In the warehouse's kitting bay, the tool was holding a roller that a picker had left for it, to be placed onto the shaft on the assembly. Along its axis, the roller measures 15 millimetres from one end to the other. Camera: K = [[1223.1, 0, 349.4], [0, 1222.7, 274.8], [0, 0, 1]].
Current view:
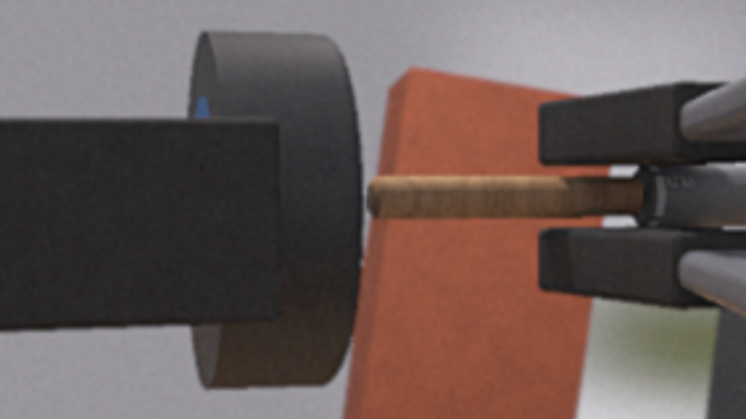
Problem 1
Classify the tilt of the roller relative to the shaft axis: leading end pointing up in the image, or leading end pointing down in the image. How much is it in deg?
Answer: 1 degree down
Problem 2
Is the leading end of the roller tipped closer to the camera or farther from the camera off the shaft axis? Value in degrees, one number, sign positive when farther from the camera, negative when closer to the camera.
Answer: 0
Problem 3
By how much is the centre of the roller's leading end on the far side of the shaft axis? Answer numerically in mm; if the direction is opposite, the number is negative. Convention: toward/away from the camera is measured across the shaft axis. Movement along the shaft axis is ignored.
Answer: 0
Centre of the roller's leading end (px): (324, 211)
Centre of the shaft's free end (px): (369, 198)
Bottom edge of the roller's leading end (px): (324, 384)
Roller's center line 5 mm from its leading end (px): (285, 211)
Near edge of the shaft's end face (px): (373, 198)
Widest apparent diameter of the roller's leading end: 352 px
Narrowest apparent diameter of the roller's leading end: 73 px
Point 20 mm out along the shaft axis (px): (213, 199)
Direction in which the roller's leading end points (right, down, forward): [0.97, -0.01, 0.23]
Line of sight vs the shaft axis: 76 degrees
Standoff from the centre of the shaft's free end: 6 mm
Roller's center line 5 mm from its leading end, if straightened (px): (285, 212)
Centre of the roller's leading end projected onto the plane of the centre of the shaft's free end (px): (369, 211)
